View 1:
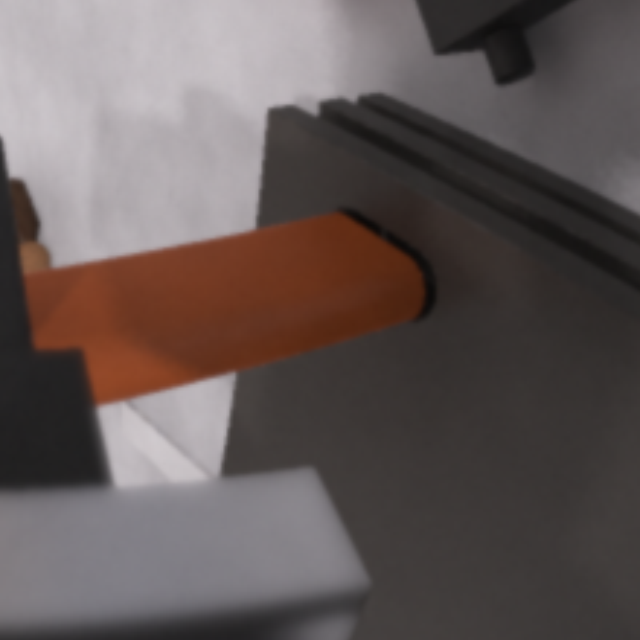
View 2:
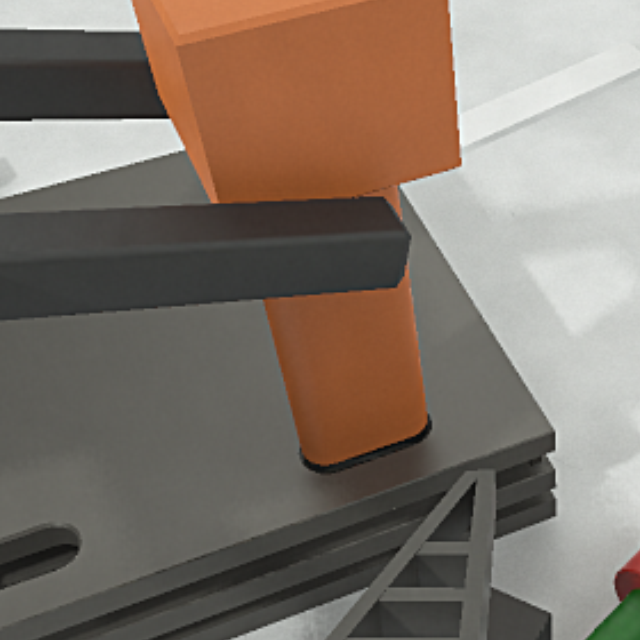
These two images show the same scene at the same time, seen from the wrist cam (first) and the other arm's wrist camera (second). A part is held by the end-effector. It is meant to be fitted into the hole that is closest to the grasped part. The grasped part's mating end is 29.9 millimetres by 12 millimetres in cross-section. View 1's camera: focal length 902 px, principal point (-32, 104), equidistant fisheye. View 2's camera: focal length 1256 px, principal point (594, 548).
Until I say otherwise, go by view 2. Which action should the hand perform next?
It's lined up and straight, so slide it straight in.
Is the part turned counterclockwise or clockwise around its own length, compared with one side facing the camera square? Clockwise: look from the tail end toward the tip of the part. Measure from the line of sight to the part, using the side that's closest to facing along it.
counterclockwise
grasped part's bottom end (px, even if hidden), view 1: (374, 263)
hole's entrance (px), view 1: (378, 262)
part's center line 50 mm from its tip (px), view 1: (129, 322)
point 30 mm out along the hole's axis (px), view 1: (242, 296)
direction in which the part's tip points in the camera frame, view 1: [0.96, -0.11, 0.26]
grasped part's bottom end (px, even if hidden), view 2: (365, 435)
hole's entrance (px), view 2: (366, 438)
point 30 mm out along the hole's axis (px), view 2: (348, 344)
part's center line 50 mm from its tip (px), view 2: (333, 267)
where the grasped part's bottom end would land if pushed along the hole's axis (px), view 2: (366, 438)
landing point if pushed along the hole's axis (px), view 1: (378, 262)
